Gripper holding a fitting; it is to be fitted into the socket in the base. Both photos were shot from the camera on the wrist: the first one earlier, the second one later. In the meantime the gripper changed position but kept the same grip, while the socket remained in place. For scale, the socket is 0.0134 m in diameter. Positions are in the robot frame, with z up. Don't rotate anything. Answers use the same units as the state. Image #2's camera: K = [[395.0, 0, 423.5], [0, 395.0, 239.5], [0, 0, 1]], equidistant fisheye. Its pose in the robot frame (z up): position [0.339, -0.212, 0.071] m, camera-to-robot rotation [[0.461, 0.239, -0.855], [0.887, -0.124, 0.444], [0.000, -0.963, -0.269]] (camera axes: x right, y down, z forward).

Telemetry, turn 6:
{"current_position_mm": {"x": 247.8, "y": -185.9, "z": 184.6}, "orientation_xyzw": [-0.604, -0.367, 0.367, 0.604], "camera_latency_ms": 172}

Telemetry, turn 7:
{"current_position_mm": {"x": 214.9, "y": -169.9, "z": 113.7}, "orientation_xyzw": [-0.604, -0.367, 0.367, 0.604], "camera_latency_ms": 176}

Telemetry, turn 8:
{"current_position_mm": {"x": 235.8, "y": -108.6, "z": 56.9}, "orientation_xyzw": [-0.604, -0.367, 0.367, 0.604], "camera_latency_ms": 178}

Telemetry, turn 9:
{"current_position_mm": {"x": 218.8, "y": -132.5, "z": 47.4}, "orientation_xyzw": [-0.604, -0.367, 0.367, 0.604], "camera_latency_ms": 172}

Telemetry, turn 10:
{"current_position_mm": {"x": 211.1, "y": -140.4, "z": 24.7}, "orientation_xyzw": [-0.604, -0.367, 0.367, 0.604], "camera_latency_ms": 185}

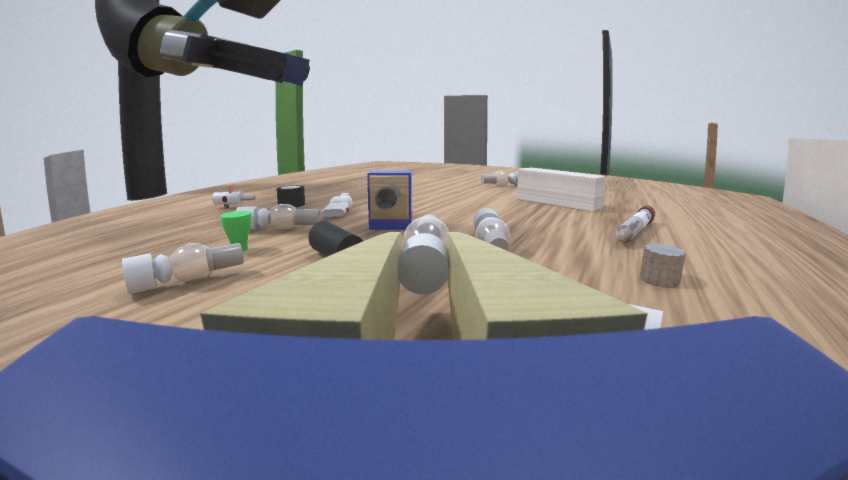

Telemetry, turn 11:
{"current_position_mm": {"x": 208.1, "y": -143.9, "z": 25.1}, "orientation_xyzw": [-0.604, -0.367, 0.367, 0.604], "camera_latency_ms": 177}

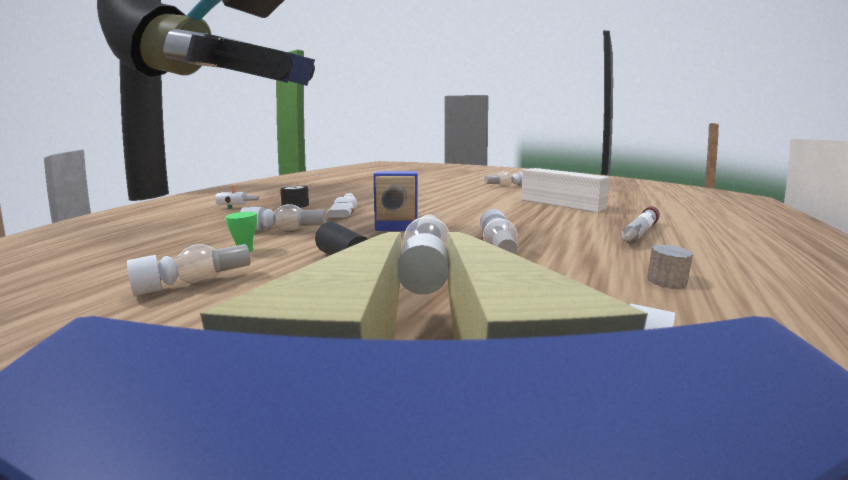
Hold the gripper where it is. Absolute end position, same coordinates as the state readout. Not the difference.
{"x": 208.1, "y": -143.9, "z": 25.1}

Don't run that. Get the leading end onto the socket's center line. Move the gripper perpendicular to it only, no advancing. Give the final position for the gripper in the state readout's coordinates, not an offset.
{"x": 196.9, "y": -164.8, "z": 26.9}

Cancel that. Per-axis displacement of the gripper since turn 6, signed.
{"x": -39.7, "y": 42.0, "z": -159.5}

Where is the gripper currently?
{"x": 208.1, "y": -143.9, "z": 25.1}
